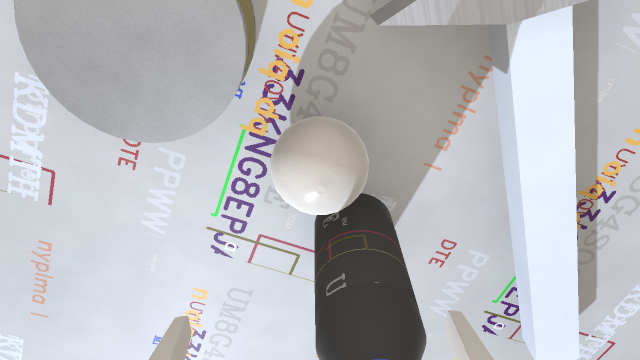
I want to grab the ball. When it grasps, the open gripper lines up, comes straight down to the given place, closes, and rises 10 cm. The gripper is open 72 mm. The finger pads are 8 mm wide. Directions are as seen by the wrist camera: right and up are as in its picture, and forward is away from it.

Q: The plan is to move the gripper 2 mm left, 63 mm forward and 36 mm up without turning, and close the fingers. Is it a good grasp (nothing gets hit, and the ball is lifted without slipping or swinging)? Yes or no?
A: No

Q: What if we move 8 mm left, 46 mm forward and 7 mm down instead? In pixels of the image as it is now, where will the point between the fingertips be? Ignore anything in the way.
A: (298, 300)

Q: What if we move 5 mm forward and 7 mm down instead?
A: (318, 341)

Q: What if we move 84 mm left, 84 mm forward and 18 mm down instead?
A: (143, 301)

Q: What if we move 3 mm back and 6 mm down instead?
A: (318, 346)

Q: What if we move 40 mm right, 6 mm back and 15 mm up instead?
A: (470, 272)

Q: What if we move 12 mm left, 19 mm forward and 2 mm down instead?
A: (281, 310)

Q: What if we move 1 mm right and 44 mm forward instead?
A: (321, 284)

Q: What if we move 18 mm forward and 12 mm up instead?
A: (318, 266)
